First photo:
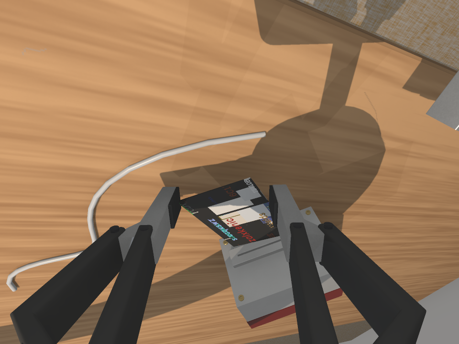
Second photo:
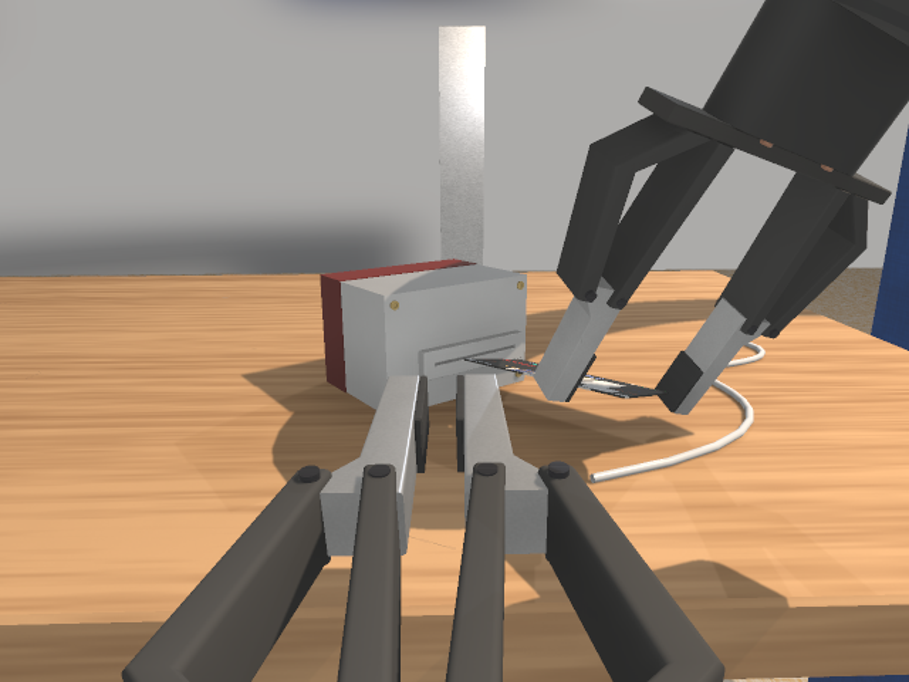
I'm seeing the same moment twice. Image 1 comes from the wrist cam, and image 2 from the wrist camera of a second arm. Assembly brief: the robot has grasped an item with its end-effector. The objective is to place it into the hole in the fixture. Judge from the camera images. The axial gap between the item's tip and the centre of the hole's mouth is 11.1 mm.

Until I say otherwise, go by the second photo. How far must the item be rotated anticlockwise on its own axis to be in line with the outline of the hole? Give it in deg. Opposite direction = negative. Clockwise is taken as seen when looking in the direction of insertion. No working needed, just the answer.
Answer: 15
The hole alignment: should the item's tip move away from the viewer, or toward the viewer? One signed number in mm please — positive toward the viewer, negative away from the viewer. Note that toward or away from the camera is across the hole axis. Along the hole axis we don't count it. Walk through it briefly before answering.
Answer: The second photo: tip at (493, 359), hole at (476, 355)
The first photo: tip at (262, 239), hole at (266, 244)
Let g be the gap along the axis, d the offset away from the second photo's camera, and s the offset downward in the second photo
s ≈ -1.1 mm
In the second photo it looks 9.2 mm out along the axis: 0.66 g + 0.75 d = 9.2
In the first photo it looks -2.7 mm across the axis (right is positive): -0.93 d + 0.36 s = -2.7
Solving: g = 11.1 mm, d = 2.5 mm
So: 2.5
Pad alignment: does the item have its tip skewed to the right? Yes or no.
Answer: no
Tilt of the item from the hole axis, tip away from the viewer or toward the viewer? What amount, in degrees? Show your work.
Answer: Tip at (493, 359)
50 mm back along its center line: (577, 379)
If it were straight, that would be at (561, 385)
The difference has a component of 15.3 px away from the viewer
At about 1.36 px/mm, that's 15.3 / 1.36 = 11.2 mm
Its back end leans asin(11.2 / 50) = 13° that way, so its tip points toward the viewer
So: toward, 13°
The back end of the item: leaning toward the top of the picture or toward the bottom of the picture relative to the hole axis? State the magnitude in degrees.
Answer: up, 6°
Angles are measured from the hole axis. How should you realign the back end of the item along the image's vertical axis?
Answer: Tilt it down
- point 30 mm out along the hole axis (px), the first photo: (261, 227)
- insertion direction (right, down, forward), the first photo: [0.23, 0.65, 0.73]
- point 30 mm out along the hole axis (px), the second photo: (513, 369)
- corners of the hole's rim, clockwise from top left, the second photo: (437, 363), (513, 345), (513, 348), (437, 365)
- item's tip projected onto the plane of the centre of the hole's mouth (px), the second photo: (480, 354)
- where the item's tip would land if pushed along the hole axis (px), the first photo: (263, 245)
